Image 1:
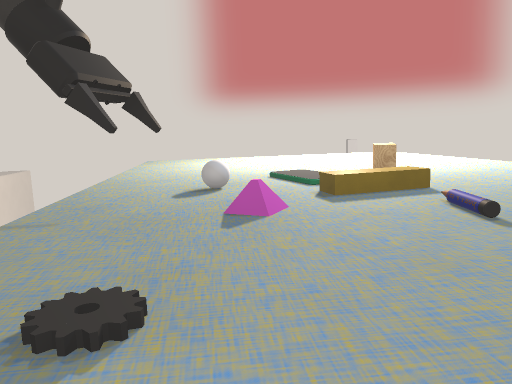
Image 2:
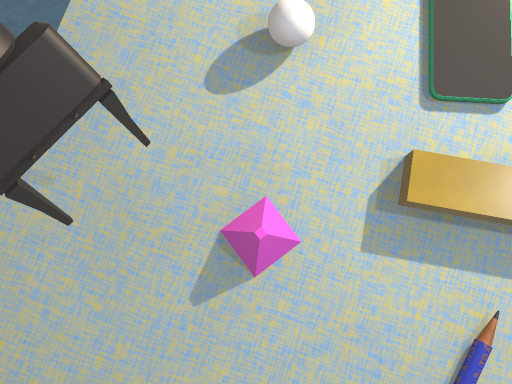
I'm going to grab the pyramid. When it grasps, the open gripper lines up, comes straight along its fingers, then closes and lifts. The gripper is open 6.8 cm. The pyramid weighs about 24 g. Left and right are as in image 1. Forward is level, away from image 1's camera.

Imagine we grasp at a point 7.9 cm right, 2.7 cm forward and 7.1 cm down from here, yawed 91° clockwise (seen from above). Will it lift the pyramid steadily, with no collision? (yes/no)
no
